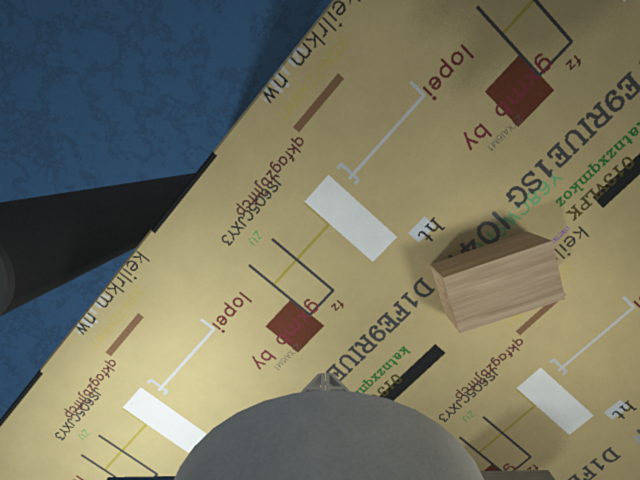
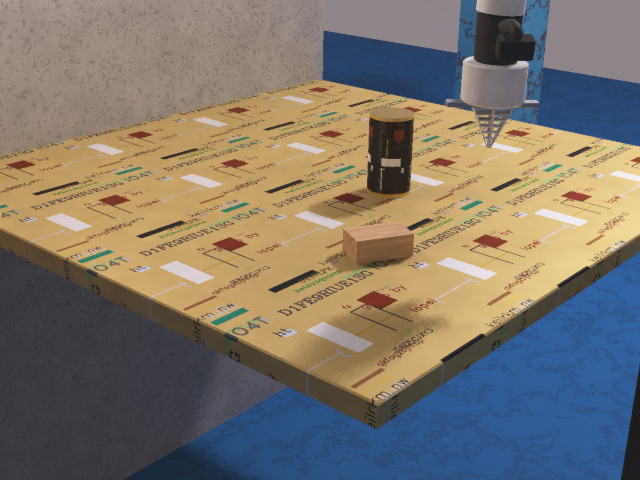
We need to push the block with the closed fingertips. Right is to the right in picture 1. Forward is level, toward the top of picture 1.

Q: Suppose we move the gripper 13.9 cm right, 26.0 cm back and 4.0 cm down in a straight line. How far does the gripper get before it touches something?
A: About 25.0 cm
